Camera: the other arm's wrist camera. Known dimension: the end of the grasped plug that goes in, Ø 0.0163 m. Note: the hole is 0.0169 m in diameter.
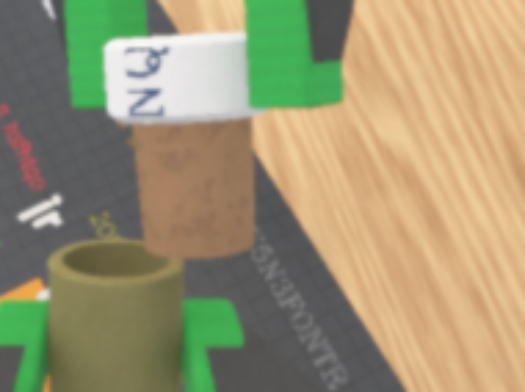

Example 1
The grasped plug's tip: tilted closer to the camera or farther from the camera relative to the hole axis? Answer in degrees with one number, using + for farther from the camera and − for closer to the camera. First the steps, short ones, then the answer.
If it were straight, the grasped plug would be seen about 72° from end-on
It's seen about 76° from end-on
Its rear end leans 76 - 72 = 4° farther from the camera, so its tip points closer to the camera
Answer: -4
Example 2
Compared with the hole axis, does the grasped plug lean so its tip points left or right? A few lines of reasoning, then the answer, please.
Tip at [199, 244]
20 mm back along its center line: [191, 101]
If it were straight, that would be at [203, 102]
The difference has a component of 12.1 px left
At about 7.35 px/mm, that's 12.1 / 7.35 = 1.6 mm
Its rear end leans asin(1.6 / 20) = 5° that way, so its tip points right
Answer: right
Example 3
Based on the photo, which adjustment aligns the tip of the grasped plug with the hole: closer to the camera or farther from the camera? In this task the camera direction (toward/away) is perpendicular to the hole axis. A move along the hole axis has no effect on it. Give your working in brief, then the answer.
Tip at [199, 244], hole at [116, 258]
Gap along the axis ≈ 6.5 mm
Pushed straight in, it lands at [198, 288]
Its miss has a component of 27.5 px closer to the camera
Scale that way ≈ 2.32 px/mm
Offset = 27.5 / 2.32 = 11.9 mm
Answer: farther
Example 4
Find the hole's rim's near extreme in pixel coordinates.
[113, 277]
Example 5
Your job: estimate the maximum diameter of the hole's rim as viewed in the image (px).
109
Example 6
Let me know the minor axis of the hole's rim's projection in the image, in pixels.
35
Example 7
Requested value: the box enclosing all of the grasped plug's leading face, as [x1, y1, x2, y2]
[145, 232, 254, 258]
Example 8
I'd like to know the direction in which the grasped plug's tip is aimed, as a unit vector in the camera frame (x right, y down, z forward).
[0.07, 0.99, 0.10]
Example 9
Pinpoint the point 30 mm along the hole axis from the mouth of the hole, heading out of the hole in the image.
[118, 66]
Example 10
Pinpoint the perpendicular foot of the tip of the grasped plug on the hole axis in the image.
[116, 218]
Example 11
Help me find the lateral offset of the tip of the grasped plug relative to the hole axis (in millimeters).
17.0
